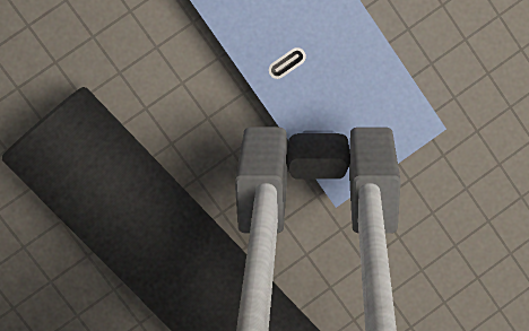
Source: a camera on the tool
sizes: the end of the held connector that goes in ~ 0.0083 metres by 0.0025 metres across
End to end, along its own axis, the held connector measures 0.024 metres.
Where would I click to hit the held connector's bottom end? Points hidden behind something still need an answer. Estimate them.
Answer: [318, 134]
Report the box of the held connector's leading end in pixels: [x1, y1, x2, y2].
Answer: [301, 129, 335, 139]
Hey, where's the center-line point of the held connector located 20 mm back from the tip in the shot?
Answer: [318, 162]
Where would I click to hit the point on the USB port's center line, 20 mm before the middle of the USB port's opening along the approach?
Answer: [292, 74]
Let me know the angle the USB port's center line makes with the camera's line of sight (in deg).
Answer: 8 deg
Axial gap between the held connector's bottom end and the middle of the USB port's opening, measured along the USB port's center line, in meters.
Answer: Hard to tell when looking along the axis: probably 0.0000 to 0.0090 m. A look from the side would help.
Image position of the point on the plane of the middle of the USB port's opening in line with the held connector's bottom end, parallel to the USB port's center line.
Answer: [317, 132]
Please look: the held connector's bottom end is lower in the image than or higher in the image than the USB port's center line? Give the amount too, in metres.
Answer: Lower, 0.0173 m
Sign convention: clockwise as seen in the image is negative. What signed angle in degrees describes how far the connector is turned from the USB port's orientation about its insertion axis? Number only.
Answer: -34
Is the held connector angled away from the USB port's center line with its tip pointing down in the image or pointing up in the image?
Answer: Up
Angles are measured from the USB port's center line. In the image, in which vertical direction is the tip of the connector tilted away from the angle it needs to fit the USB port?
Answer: Up
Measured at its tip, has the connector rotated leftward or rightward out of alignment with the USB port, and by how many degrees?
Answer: Rightward, 6°
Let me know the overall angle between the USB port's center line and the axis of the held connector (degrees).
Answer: 7 deg
